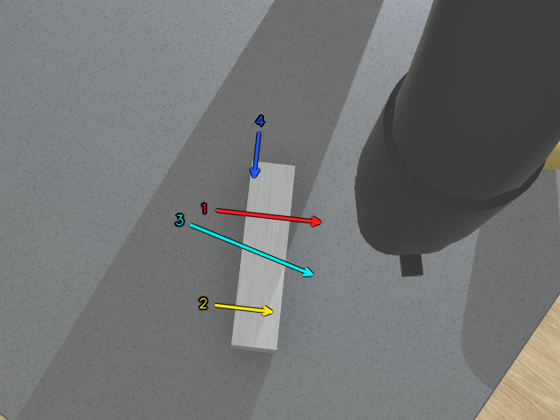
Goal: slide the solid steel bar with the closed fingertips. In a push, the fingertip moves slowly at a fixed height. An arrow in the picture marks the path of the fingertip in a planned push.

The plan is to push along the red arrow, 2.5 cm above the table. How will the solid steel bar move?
It slides, and turns clockwise by about 40° (seen from above).
